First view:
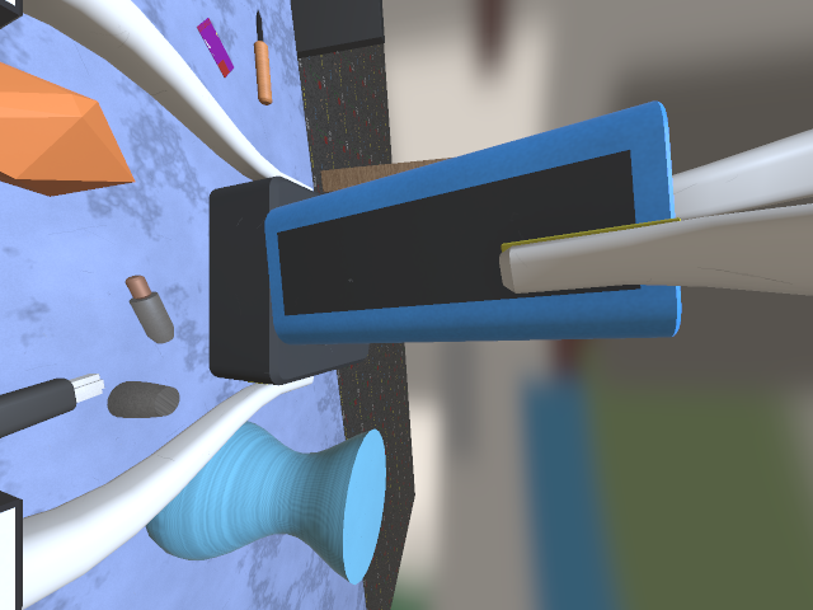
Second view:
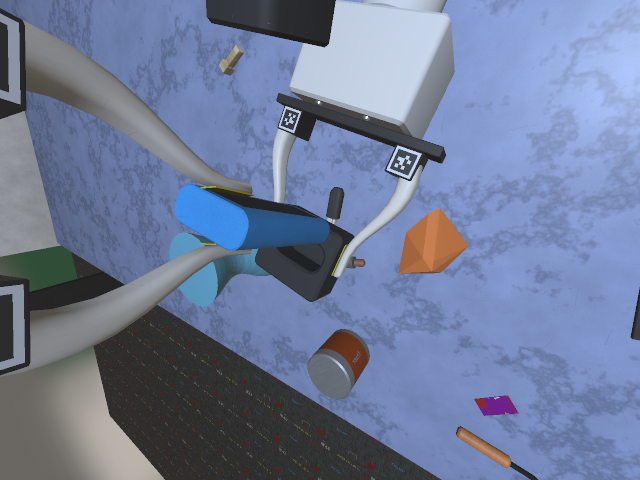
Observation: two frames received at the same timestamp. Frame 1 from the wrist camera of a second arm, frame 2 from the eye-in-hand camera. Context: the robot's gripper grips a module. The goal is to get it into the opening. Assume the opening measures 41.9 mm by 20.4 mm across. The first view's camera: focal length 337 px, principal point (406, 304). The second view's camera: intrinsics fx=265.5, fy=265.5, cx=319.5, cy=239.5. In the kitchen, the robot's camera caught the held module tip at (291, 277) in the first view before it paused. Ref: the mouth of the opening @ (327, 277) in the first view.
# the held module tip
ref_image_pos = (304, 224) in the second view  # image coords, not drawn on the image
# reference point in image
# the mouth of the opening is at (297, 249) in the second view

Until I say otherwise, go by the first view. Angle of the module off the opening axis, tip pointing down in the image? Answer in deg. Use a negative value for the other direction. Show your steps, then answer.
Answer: Tip at (291, 277)
50 mm back along its center line: (457, 252)
If it were straight, that would be at (461, 269)
The difference has a component of 16.6 px up in the image
At about 4.51 px/mm, that's 16.6 / 4.51 = 3.7 mm
Its rear end leans asin(3.7 / 50) = 4° that way, so its tip points down in the image
Answer: 4
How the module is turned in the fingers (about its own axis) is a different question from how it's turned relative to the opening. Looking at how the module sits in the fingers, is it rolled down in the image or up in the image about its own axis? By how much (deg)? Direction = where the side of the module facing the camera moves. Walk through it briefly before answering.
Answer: Across its tip, its midline runs from (286, 211) to (297, 341)
Square in the fingers, that would run from (264, 212) to (315, 333)
So it's rolled about 24° up in the image
Answer: up, 24 degrees
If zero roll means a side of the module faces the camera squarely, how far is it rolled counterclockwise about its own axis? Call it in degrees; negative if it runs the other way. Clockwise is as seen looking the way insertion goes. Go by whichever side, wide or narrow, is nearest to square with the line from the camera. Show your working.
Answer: Across its tip, its midline runs from (286, 211) to (297, 341)
Square to the camera, that would run from (279, 210) to (303, 340)
So it's rolled about 7° clockwise
Answer: -7
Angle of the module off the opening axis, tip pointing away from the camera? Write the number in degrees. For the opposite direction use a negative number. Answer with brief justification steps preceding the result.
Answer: Tip at (291, 277)
50 mm back along its center line: (457, 252)
If it were straight, that would be at (461, 269)
The difference has a component of 2.7 px toward the camera
At about 1.19 px/mm, that's 2.7 / 1.19 = 2.3 mm
Its rear end leans asin(2.3 / 50) = 3° that way, so its tip points away from the camera
Answer: 3
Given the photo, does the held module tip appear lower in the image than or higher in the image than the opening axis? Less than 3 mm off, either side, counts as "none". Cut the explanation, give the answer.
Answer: none
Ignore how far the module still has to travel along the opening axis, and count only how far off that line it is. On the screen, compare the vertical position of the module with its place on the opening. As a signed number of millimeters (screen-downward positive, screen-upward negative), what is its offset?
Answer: -0.7 mm
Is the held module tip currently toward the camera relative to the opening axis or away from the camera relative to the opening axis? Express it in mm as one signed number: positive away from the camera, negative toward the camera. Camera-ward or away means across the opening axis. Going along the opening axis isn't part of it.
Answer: -19.2
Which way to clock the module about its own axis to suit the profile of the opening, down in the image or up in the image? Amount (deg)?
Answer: up, 3 degrees
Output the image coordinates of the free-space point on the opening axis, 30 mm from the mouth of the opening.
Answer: (407, 274)
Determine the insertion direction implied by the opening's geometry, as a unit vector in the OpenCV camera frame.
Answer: [-0.91, 0.00, 0.41]
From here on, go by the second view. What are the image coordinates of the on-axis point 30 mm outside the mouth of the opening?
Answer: (271, 252)
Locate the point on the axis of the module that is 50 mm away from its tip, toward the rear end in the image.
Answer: (262, 220)
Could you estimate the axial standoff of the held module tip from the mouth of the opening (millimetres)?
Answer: 2.3 mm
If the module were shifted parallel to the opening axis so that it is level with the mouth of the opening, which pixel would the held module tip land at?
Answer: (306, 224)
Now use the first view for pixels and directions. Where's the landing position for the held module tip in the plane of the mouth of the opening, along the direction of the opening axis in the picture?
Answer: (285, 277)
